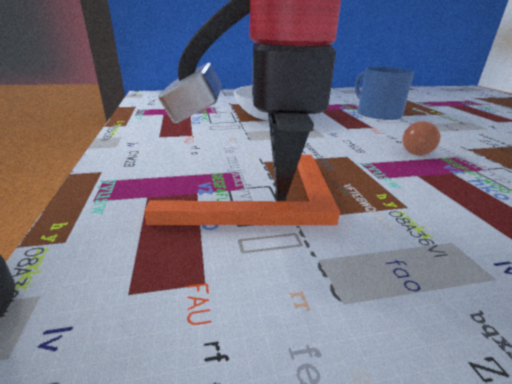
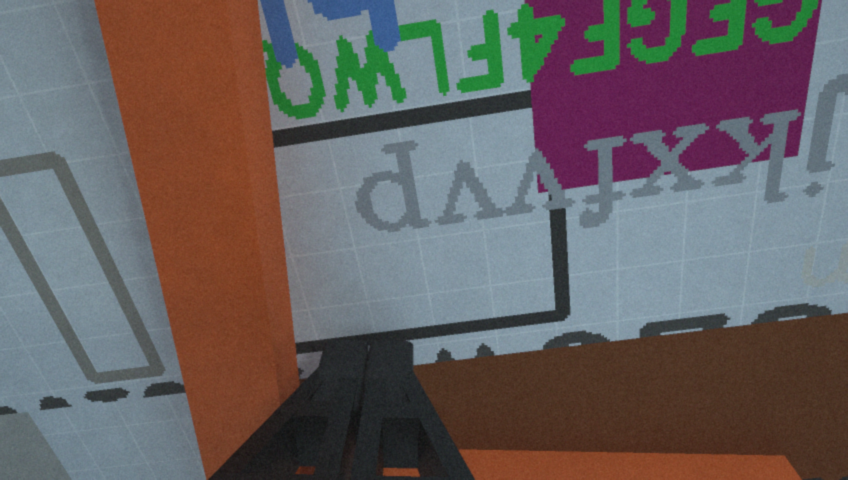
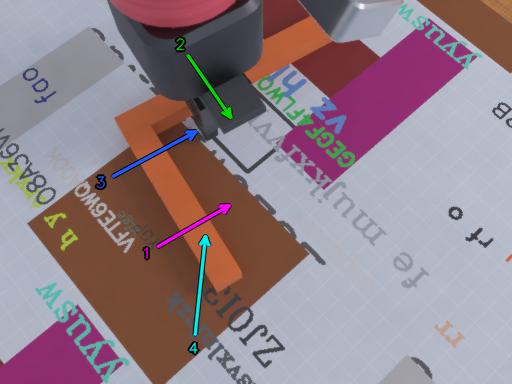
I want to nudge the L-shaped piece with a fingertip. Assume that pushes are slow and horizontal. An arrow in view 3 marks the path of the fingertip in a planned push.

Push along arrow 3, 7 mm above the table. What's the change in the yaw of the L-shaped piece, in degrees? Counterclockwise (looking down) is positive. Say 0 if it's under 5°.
0
